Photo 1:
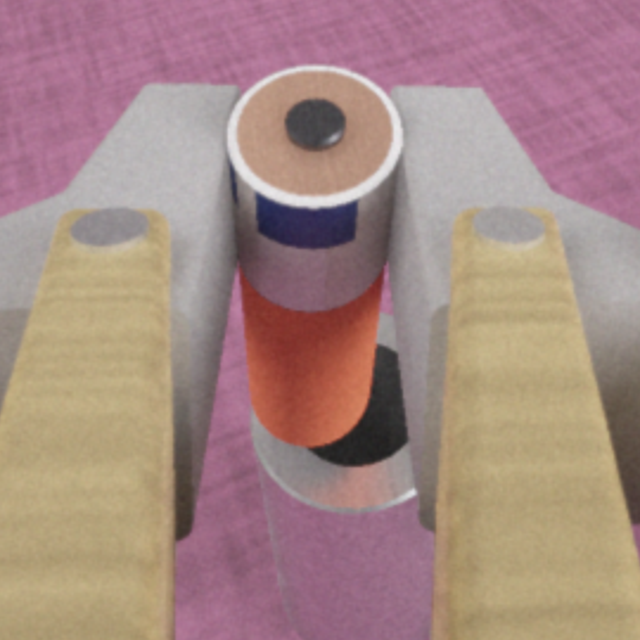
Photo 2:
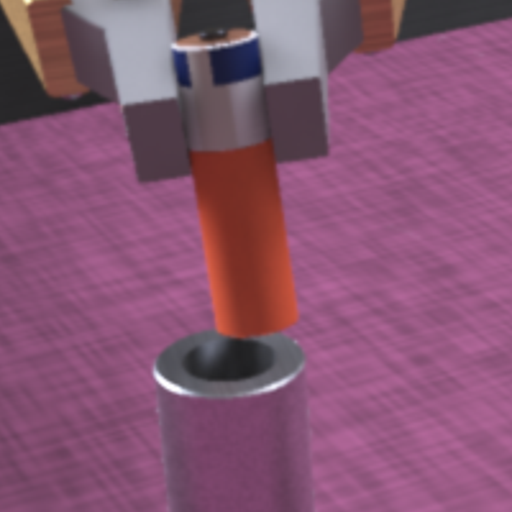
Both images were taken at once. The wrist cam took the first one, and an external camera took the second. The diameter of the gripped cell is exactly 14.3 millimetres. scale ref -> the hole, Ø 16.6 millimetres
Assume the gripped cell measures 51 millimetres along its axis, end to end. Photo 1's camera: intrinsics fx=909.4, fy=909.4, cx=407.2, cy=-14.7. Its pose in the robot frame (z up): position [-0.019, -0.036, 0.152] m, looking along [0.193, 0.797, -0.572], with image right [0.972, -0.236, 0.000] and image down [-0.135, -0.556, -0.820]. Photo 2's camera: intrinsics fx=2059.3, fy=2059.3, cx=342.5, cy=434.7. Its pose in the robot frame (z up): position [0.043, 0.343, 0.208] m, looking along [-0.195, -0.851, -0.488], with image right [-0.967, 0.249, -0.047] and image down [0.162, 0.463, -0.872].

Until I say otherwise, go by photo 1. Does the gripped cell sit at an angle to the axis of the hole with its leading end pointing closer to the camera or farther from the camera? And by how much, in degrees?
Farther, 9°
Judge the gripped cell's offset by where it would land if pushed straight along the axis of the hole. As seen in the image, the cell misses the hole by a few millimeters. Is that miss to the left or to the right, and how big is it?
To the left, 6 mm
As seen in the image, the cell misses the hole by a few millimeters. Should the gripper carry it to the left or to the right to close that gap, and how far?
To the right, 6 mm
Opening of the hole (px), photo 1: [356, 400]
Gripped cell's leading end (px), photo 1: [310, 384]
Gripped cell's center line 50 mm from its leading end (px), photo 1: [315, 128]
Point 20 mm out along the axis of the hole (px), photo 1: [351, 300]
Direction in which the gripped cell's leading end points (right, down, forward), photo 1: [-0.08, 0.72, 0.69]
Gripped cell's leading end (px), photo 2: [258, 325]
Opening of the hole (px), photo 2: [229, 359]
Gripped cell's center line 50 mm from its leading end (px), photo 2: [214, 38]
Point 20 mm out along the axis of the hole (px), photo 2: [220, 254]
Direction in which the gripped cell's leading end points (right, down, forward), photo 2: [0.13, 0.93, 0.35]
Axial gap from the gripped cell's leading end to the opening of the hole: 6 mm
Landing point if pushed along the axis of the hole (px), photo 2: [260, 354]
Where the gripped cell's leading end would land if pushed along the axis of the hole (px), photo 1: [313, 411]
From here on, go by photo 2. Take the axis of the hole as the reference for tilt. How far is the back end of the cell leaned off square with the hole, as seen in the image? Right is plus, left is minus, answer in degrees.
-4°
